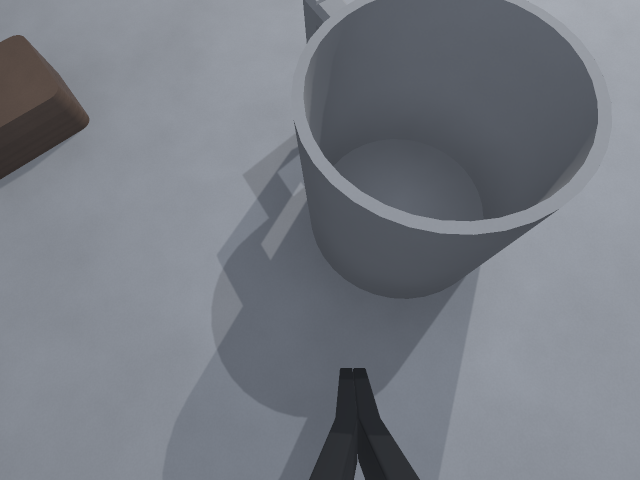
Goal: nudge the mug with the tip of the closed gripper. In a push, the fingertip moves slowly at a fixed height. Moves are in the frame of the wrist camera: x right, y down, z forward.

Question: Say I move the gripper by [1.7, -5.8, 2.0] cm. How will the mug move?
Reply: It slides along with almost no turn.
